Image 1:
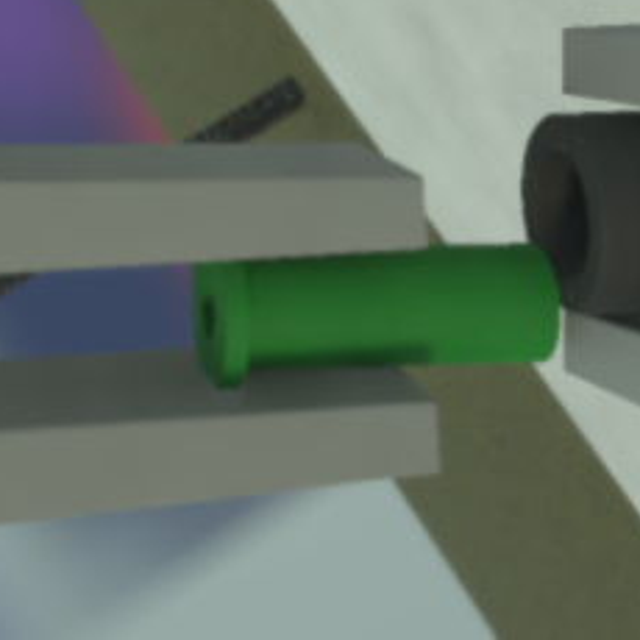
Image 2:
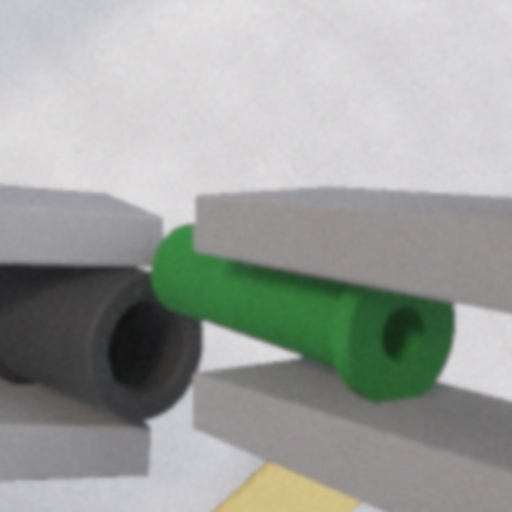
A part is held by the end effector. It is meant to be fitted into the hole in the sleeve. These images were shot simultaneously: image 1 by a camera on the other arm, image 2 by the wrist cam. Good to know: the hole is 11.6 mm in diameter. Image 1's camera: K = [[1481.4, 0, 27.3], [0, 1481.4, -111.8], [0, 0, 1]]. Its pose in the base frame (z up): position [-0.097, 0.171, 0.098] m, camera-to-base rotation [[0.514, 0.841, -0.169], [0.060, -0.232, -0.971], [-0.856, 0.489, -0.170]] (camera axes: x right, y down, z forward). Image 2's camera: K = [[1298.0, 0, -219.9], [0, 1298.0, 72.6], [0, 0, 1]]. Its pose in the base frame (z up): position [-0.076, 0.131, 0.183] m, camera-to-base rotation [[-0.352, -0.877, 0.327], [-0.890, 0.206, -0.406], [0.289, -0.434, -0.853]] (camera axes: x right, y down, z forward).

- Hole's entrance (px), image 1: (558, 212)
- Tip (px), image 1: (534, 302)
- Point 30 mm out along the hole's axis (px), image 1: (235, 226)
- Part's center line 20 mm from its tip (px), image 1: (329, 306)
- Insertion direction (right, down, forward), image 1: [1.00, -0.03, 0.07]
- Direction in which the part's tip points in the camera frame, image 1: [1.00, 0.01, 0.10]
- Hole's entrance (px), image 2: (148, 347)
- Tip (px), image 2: (187, 267)
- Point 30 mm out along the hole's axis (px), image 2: (352, 416)
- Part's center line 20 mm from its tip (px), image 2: (314, 306)
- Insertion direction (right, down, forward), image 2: [-0.42, -0.04, 0.91]
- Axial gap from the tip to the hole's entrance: 0 mm
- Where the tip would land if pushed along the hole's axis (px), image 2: (185, 267)
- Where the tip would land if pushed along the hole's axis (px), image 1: (538, 301)
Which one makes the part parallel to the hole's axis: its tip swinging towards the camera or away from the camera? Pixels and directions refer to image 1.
Towards
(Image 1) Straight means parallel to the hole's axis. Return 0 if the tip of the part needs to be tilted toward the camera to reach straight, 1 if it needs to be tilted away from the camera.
0
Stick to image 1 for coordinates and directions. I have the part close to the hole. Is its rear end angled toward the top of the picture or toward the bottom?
Top
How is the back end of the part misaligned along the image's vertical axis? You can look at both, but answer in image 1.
Tilted up
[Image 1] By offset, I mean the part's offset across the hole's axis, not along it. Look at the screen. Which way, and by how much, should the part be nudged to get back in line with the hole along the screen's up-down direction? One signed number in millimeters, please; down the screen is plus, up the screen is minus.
-8 mm
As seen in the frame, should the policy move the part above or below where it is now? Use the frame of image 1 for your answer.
Above
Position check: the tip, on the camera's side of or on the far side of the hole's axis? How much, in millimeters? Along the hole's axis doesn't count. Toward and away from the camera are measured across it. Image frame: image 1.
Far side, 7 mm
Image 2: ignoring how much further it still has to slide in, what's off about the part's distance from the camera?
it's too far
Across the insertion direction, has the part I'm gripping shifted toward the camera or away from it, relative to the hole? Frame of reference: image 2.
It has shifted away from the camera.
